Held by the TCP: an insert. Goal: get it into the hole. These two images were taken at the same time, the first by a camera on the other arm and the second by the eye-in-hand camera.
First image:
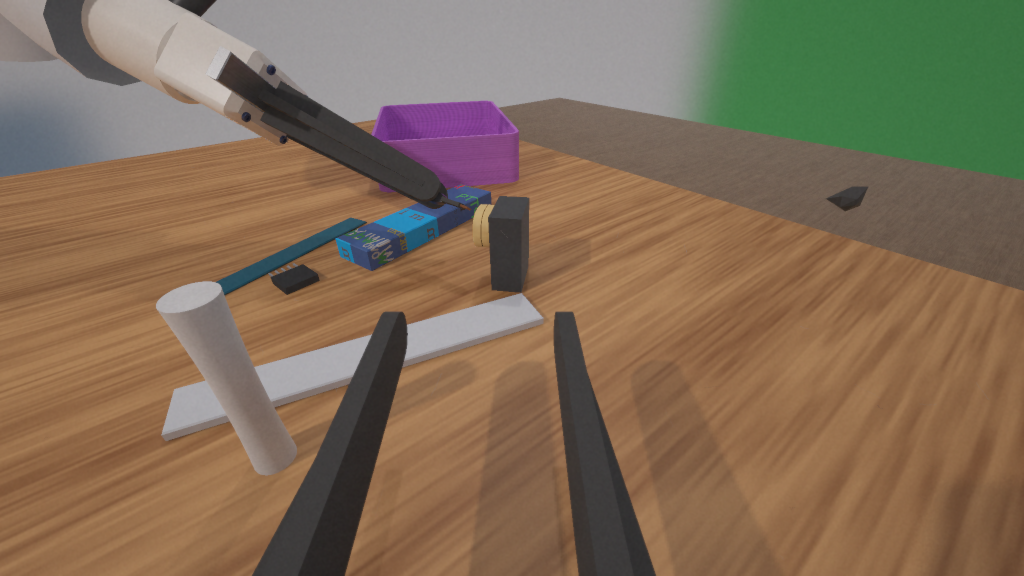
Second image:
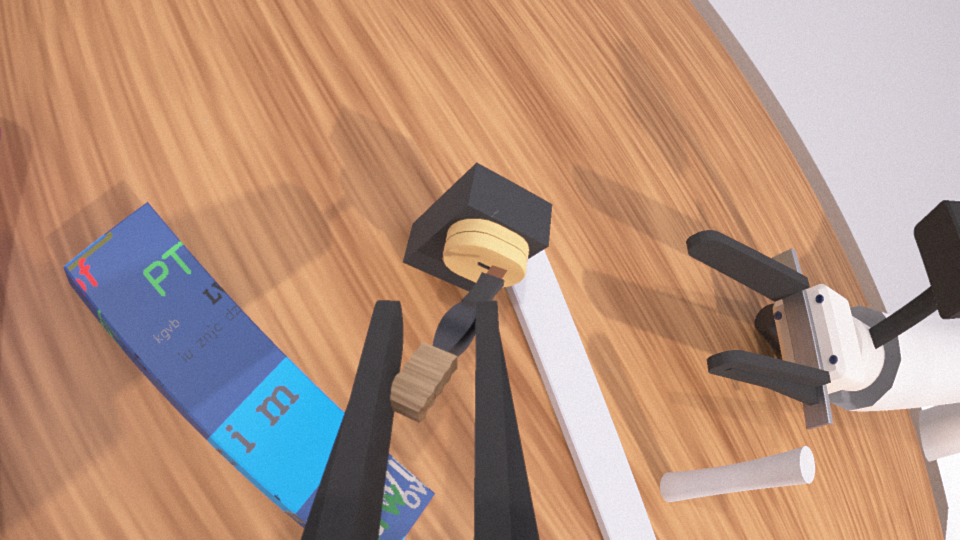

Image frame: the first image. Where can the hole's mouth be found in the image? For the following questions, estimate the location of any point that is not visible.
(478, 224)
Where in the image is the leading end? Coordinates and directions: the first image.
(469, 208)
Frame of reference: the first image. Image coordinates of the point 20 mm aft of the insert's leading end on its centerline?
(439, 198)
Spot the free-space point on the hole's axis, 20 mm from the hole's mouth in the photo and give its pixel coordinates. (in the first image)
(441, 221)
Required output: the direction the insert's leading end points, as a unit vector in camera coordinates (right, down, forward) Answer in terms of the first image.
[0.83, 0.36, -0.43]
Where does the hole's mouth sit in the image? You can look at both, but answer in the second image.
(485, 266)
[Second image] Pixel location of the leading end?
(499, 268)
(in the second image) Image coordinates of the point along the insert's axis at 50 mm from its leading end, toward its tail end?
(404, 404)
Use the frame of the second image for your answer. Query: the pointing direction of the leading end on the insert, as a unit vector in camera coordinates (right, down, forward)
[0.43, -0.59, 0.68]
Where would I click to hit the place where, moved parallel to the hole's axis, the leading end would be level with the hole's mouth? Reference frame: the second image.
(501, 255)
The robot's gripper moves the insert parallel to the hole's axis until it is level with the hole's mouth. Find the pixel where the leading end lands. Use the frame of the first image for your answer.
(477, 209)
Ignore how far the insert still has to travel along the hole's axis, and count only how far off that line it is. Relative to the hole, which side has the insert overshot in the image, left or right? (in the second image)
Right
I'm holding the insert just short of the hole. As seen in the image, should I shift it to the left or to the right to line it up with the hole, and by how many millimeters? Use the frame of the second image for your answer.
To the left, 4 mm
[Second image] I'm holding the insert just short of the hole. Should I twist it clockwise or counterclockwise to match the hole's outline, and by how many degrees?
Clockwise, 36 degrees.
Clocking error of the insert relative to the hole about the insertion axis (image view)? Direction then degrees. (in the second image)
CCW 36 deg
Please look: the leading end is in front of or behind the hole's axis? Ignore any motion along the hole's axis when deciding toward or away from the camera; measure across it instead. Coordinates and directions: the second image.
in front
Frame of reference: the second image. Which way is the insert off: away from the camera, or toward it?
toward
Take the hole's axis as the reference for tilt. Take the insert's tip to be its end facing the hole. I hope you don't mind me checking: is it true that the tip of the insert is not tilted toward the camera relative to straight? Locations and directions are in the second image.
Yes
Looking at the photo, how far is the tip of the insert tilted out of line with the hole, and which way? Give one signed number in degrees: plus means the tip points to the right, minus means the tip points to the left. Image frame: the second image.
19°
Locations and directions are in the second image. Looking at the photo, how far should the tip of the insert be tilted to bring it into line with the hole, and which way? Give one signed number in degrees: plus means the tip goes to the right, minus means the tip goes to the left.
-19°
